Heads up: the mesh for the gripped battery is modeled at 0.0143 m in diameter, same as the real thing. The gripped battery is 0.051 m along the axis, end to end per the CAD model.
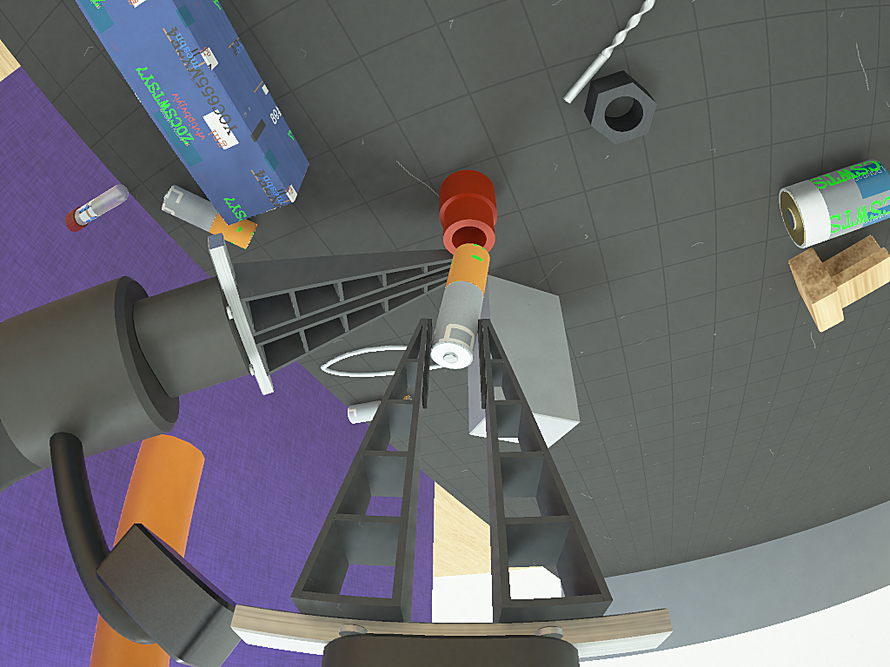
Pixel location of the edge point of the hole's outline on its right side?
[486, 239]
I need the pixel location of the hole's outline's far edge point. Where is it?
[469, 252]
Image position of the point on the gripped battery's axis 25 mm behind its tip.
[462, 301]
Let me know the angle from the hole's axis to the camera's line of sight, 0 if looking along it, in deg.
41
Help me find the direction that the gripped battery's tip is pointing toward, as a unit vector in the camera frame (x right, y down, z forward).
[0.17, -0.75, 0.64]
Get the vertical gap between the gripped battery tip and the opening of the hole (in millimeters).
16.8
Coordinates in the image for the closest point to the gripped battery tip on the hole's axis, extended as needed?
[470, 266]
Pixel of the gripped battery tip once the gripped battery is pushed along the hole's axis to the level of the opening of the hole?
[470, 229]
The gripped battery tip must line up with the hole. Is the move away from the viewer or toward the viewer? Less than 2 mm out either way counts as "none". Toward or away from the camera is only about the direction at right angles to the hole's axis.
Away
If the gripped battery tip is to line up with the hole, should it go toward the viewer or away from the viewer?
Away
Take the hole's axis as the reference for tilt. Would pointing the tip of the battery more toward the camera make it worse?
No
